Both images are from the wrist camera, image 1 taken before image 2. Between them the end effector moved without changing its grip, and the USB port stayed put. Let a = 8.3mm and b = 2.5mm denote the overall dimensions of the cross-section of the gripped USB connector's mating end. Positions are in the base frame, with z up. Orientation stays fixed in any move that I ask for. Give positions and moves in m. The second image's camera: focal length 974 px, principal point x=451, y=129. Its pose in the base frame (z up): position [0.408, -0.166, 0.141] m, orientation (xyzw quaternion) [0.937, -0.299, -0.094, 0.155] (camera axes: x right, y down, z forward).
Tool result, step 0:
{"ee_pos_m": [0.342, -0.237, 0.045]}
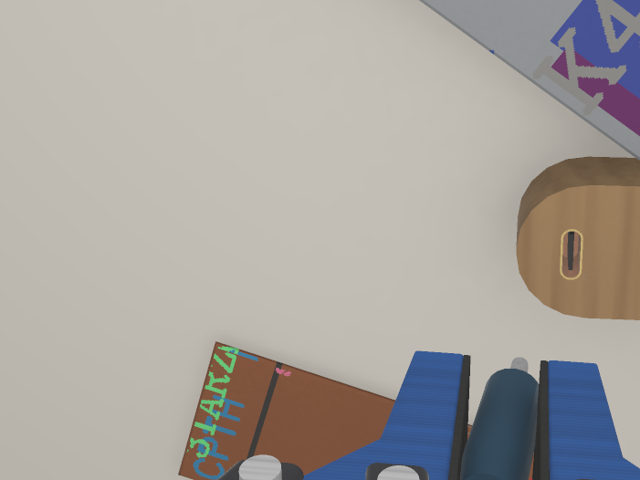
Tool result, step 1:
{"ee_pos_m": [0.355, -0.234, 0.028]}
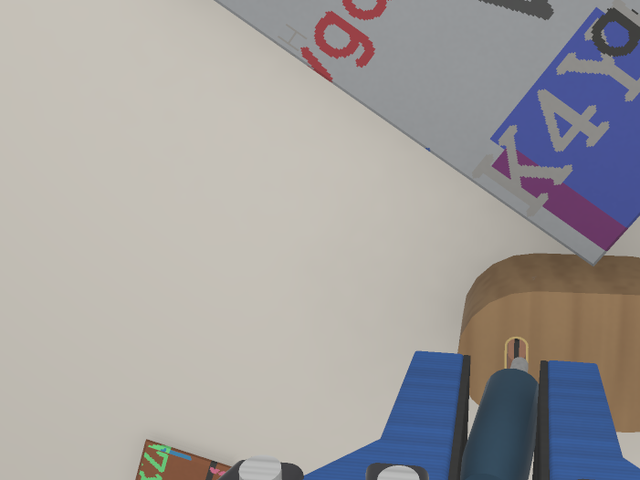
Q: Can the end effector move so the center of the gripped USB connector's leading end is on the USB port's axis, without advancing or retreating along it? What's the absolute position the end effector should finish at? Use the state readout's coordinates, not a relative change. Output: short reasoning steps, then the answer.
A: Now at [0.355, -0.234, 0.028]
Move by [0.000, 0.001, 0.000]
x: 0.355 + 0.000 = 0.355
y: -0.234 + 0.001 = -0.233
z: 0.028 + 0.000 = 0.028
=> [0.355, -0.233, 0.028]
